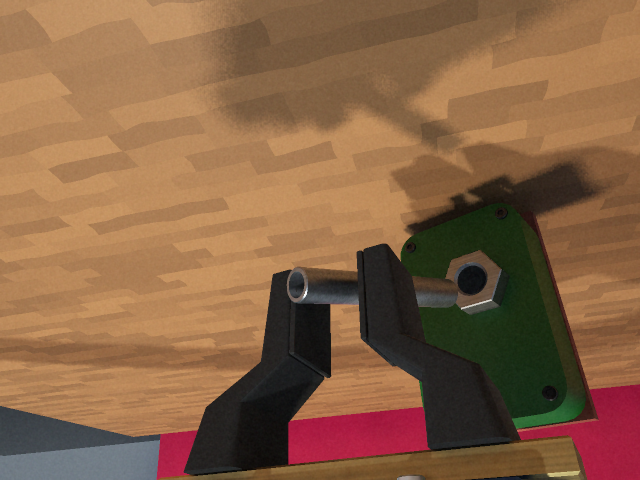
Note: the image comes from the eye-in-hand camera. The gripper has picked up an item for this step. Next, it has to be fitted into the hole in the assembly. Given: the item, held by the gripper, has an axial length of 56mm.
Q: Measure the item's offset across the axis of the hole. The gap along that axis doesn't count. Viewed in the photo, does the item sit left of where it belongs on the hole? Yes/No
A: No
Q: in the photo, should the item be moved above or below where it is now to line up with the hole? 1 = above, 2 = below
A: 1
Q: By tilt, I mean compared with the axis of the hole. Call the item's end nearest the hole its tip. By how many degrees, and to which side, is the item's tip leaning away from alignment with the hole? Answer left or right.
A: 15 degrees, right
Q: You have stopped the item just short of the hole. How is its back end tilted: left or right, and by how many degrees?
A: Left, 15°
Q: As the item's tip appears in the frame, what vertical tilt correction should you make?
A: Tip tilted down
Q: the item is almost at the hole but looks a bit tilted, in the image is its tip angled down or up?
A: its tip is angled up.
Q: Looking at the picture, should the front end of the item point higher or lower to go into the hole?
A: lower
